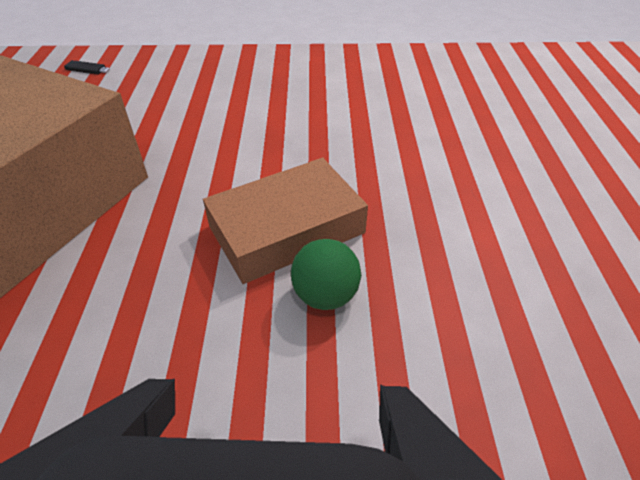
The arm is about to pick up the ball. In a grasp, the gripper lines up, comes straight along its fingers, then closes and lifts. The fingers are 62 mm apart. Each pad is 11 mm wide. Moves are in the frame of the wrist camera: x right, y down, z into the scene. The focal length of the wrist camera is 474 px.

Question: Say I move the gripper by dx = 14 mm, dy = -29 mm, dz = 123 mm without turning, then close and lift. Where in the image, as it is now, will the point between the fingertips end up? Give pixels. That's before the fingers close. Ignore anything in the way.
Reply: (322, 274)

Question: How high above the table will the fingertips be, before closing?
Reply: 24 mm

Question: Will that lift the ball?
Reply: Yes

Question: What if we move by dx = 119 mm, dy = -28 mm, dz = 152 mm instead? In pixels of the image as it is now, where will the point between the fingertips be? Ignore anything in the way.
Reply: (489, 273)

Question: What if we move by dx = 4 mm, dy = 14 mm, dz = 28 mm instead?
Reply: (293, 411)

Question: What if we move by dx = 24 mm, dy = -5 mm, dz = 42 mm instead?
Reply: (347, 351)

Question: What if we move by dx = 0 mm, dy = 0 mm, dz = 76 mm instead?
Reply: (291, 344)

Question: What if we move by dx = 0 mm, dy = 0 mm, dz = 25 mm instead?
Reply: (284, 376)

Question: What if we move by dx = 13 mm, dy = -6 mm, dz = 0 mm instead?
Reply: (320, 379)

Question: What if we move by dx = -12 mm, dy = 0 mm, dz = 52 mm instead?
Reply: (259, 356)
